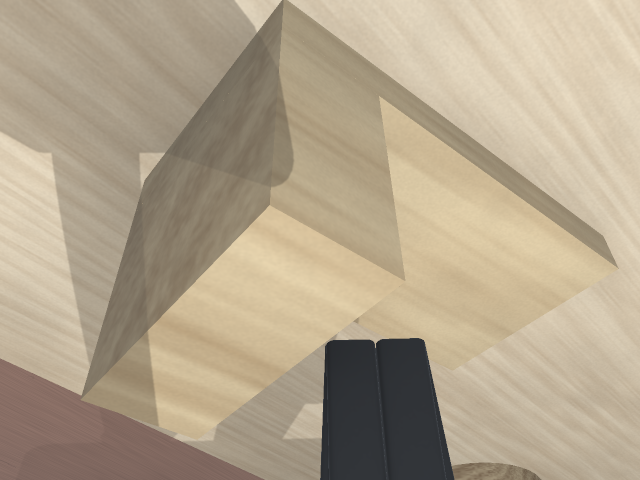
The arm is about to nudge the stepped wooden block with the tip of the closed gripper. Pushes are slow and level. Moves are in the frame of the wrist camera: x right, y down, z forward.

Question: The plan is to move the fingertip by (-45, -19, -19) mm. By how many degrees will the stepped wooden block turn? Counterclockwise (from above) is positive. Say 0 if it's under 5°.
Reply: 0
